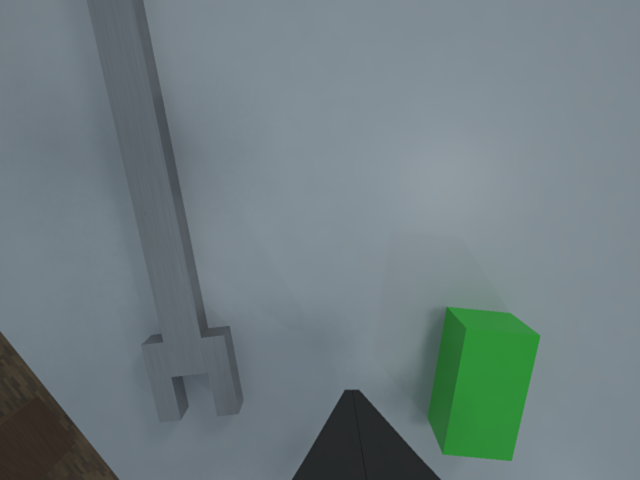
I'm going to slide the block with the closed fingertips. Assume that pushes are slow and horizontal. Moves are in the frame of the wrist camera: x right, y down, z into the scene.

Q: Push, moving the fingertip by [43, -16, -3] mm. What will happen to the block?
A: It slides, and turns clockwise by about 20° (seen from above).

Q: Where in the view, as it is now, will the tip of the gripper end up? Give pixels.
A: [474, 357]
